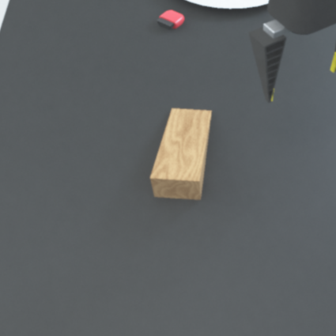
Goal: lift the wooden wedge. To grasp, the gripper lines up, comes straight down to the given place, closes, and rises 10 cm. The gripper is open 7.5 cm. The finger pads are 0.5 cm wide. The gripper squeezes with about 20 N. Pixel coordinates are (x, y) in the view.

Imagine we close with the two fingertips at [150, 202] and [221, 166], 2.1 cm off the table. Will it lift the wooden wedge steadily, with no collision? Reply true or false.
false
